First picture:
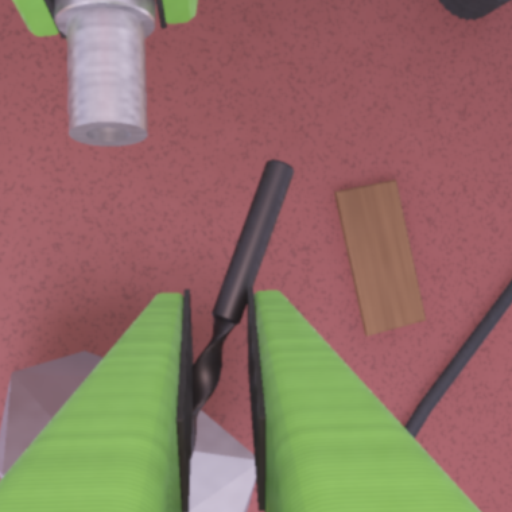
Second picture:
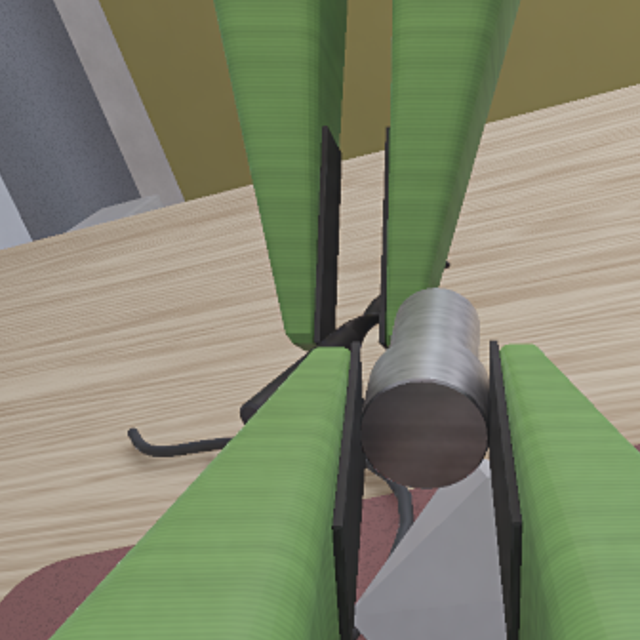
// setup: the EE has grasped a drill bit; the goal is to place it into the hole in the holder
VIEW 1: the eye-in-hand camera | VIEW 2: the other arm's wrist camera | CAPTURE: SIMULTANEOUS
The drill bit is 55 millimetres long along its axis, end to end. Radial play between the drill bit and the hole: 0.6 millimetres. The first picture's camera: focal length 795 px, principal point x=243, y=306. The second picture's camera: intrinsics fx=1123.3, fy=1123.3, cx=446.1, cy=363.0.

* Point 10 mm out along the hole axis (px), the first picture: x=110, y=210
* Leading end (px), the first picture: x=281, y=164
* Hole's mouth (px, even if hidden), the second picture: x=437, y=326
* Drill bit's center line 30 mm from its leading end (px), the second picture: x=366, y=324
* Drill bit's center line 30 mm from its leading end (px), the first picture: x=212, y=354
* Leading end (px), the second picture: x=252, y=419
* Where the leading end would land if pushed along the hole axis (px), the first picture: x=281, y=159
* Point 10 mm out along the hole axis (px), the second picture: x=441, y=290
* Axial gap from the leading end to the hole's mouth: 0.8 mm

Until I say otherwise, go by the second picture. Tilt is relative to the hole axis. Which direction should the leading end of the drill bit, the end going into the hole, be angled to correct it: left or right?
right

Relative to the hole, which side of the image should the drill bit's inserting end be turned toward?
Right
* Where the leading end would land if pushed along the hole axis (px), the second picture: x=251, y=422
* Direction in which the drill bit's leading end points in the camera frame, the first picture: [0.34, -0.94, 0.08]
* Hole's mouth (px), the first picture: x=108, y=134

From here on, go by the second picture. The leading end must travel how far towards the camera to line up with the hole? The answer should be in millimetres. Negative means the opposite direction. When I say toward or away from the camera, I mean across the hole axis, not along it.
19.8

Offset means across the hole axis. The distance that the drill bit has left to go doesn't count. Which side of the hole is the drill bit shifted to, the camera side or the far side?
The far side, 19.8 mm.

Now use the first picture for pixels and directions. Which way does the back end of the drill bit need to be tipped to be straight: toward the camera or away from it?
The back end needs to be tipped toward the camera.

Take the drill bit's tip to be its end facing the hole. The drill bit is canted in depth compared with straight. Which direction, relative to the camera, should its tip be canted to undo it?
Away from the camera
